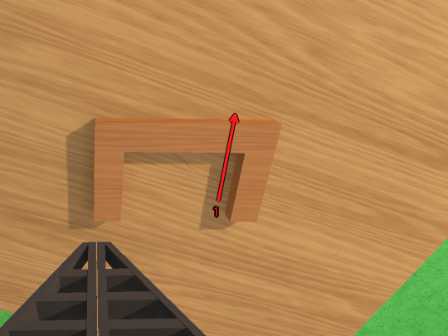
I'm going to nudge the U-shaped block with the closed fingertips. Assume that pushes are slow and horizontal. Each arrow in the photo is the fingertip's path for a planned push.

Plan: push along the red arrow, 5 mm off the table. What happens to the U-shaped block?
It slides, and turns counterclockwise by about 20° (seen from above).
